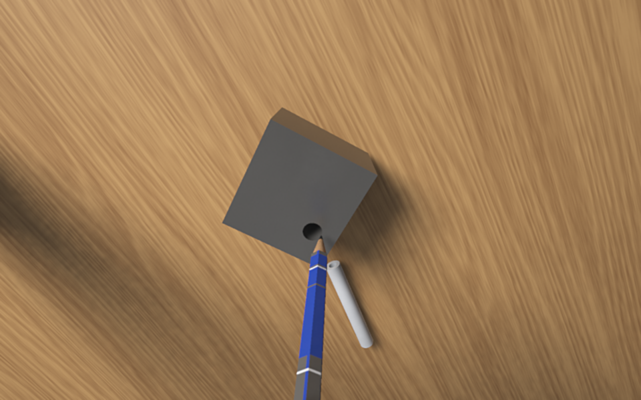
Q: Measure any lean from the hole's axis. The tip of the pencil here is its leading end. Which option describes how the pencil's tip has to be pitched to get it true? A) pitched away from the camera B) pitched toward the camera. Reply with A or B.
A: A
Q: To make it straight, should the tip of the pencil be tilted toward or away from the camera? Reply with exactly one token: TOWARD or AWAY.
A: AWAY
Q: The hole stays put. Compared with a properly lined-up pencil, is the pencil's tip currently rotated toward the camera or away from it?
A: The tip is rotated 5° toward the camera.
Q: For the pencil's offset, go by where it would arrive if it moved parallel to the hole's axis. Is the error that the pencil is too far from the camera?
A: Yes
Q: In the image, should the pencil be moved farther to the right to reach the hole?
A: No
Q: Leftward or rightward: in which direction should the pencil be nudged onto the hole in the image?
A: Leftward
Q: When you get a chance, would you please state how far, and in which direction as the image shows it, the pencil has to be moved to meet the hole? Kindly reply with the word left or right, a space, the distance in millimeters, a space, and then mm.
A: left 6 mm
